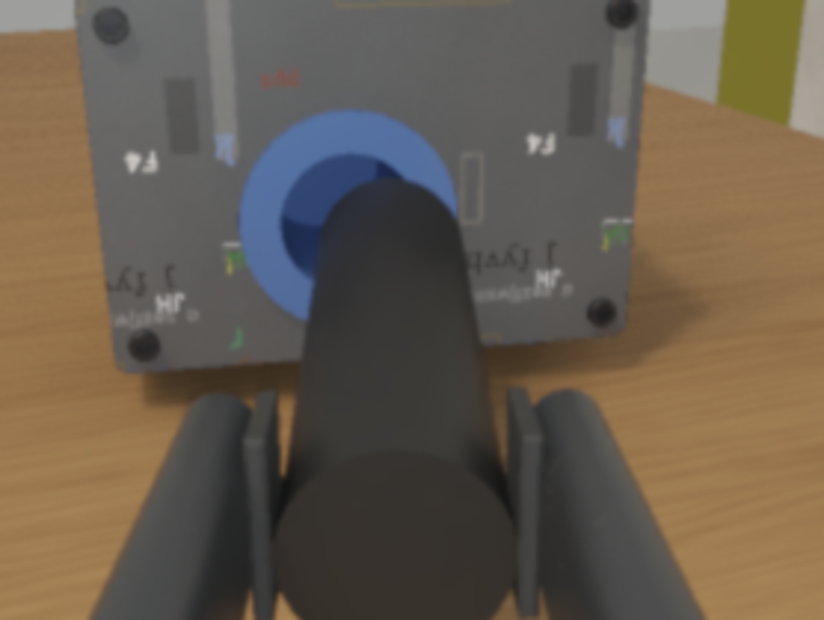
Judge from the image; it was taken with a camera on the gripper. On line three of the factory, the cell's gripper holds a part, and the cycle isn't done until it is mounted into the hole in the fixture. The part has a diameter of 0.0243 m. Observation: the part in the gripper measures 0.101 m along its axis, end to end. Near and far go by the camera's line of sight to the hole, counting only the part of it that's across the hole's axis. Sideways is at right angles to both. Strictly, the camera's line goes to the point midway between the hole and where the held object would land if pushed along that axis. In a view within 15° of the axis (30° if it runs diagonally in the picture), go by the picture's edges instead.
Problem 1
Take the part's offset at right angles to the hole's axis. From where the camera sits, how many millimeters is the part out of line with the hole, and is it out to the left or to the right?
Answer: 4 mm, to the right
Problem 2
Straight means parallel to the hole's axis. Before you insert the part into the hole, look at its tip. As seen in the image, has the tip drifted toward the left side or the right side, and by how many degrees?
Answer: The right side, 9 degrees
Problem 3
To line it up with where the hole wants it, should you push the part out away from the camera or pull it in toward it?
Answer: Pull in
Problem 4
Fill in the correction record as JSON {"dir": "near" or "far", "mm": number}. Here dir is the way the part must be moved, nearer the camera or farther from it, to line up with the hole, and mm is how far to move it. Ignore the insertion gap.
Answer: {"dir": "near", "mm": 4}
